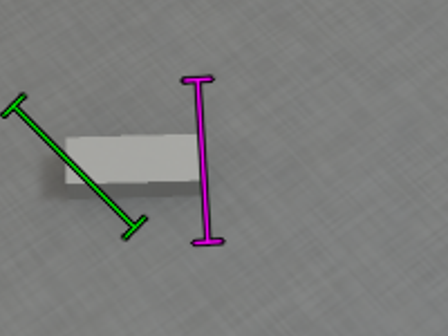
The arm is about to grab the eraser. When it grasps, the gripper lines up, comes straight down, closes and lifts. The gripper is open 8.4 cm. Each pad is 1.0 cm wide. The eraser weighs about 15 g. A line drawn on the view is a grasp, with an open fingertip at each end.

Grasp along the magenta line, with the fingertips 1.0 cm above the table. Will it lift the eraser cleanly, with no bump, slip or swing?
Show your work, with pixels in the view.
Open fingertips: (197, 79) and (207, 242)
Way in: clear.
The fingers overlap it by 0.3 cm from their tips.
Width at the pads: 2.3 cm
Once gripped, the pads press on it head-on.
Weight: about 15 g
Center of mass: (134, 166), 2.8 cm horizontally from the middle of where it's gripped
The pads can hold that.
Answer: Yes.
